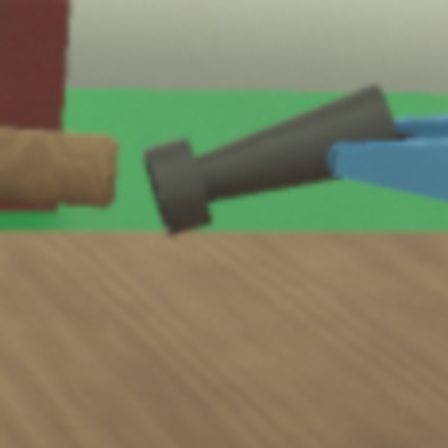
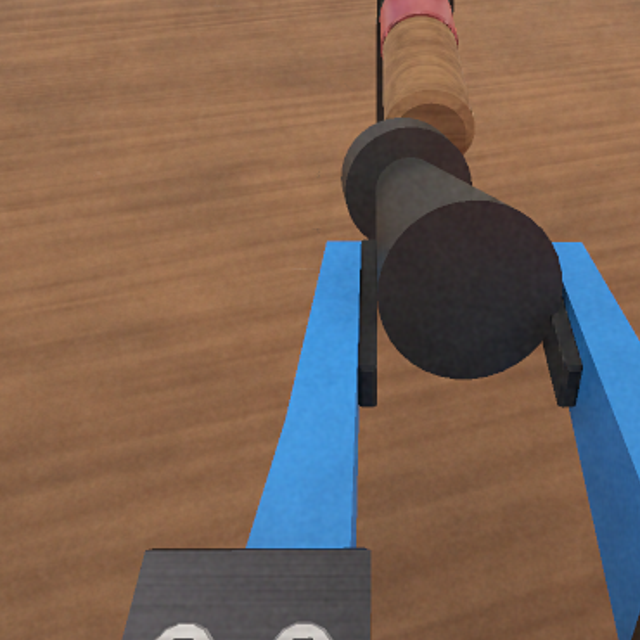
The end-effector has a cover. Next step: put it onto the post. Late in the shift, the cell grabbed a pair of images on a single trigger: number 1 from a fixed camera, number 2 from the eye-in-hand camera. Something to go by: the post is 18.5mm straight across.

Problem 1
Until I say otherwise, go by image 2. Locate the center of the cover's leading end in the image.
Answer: (400, 176)
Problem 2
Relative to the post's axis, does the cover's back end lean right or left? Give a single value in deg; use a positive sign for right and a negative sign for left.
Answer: 8
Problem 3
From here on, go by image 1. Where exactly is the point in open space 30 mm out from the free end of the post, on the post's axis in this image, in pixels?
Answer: (237, 179)
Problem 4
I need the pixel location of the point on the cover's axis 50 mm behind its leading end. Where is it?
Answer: (349, 136)
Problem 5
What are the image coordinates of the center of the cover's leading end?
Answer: (155, 193)
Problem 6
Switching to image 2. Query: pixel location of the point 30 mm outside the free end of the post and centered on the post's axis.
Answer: (440, 223)
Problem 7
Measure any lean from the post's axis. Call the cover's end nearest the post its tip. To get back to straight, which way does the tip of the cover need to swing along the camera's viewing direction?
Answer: Toward the camera
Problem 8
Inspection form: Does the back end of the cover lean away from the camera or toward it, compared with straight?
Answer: The back end leans 19° toward the camera.
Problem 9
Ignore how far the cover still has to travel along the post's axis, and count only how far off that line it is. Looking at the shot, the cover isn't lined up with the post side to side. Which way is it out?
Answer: Left
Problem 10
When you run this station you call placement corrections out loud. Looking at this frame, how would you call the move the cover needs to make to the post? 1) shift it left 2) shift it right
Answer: 2
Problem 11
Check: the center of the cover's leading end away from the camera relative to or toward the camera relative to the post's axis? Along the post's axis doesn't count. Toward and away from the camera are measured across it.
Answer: away
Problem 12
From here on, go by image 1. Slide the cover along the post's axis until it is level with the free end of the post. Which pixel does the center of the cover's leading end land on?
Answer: (116, 190)
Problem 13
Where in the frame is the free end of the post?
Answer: (117, 172)
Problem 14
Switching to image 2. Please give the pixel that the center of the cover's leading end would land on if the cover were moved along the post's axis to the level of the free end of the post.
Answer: (399, 150)
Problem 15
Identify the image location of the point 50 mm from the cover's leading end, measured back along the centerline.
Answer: (454, 263)
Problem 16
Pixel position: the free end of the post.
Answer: (430, 135)
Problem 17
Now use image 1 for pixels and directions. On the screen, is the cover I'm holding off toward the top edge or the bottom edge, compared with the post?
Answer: bottom
